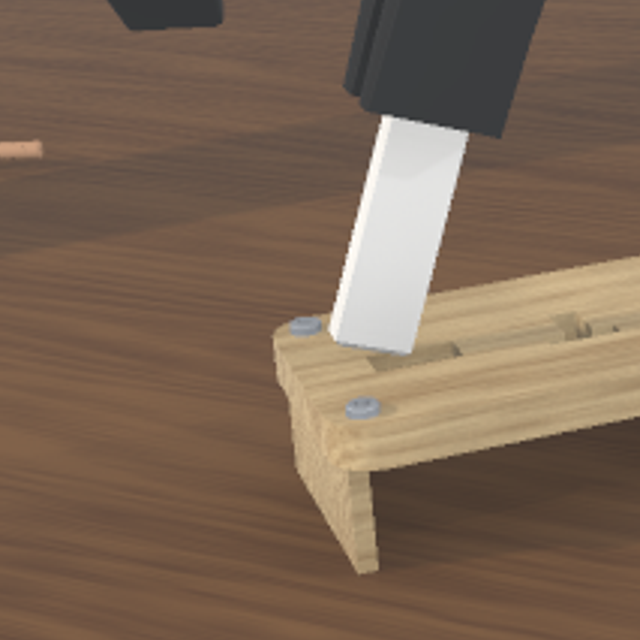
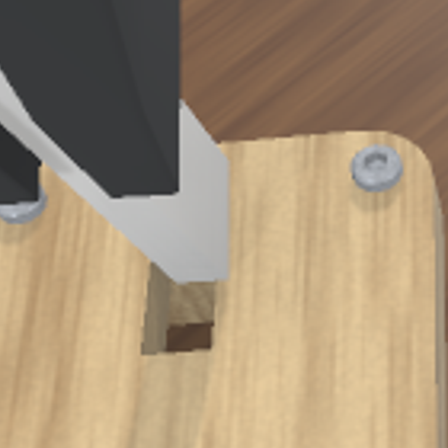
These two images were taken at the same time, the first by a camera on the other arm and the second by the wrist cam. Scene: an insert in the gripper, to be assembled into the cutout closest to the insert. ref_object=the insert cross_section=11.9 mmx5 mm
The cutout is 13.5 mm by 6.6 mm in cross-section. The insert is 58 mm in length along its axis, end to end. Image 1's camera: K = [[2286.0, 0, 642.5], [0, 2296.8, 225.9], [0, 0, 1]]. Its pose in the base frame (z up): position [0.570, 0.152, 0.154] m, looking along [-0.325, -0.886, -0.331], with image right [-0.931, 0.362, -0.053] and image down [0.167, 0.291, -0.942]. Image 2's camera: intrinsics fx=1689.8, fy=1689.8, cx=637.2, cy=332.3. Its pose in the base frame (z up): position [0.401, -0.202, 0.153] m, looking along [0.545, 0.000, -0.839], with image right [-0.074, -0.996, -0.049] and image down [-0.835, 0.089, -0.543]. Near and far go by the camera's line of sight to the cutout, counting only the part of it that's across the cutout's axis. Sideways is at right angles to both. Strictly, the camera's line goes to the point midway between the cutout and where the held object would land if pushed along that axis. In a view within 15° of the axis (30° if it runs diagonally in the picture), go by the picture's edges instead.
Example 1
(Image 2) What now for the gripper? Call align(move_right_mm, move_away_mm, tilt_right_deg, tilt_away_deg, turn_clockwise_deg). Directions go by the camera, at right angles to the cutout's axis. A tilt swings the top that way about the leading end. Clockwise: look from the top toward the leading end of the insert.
align(-4.7, -5.0, 7, 19, -2)
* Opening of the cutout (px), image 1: (414, 356)
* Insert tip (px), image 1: (368, 347)
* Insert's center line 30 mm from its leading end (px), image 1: (417, 156)
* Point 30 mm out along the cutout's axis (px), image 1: (397, 165)
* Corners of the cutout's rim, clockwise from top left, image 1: (365, 357), (451, 340), (464, 355), (377, 372)
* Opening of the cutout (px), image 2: (181, 292)
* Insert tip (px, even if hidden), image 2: (204, 223)
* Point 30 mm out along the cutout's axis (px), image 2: (77, 79)
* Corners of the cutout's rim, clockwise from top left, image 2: (152, 237), (220, 231), (211, 349), (140, 355)
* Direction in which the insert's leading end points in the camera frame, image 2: [0.01, 0.23, 0.97]
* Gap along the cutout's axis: 0.19 cm
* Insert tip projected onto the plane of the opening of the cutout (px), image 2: (210, 235)
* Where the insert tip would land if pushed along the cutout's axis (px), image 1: (369, 359)
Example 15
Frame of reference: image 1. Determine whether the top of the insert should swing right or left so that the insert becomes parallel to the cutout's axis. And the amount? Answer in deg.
Left, 19°
